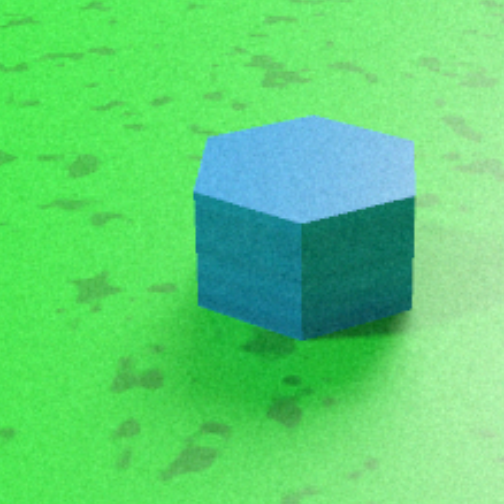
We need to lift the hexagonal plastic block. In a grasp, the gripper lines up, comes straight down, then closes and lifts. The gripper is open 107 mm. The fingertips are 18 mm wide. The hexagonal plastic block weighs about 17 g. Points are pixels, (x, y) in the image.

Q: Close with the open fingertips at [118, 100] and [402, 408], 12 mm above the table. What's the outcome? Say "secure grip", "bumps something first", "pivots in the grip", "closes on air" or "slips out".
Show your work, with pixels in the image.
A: Way in: clear.
The fingers overlap it by 8 mm from their tips.
Width at the pads: 32 mm
Once gripped, the pads press on it head-on.
Weight: about 17 g
Center of mass: [308, 222], 11 mm horizontally from the middle of where it's gripped
The pads can hold that.
Answer: secure grip
